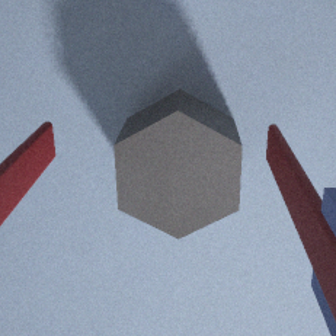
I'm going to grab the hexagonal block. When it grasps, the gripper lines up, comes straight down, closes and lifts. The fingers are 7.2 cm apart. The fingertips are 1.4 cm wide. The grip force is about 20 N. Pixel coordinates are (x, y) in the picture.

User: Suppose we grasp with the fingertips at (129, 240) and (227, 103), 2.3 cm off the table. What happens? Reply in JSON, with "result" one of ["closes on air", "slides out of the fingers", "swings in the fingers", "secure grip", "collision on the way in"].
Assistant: {"result": "secure grip"}
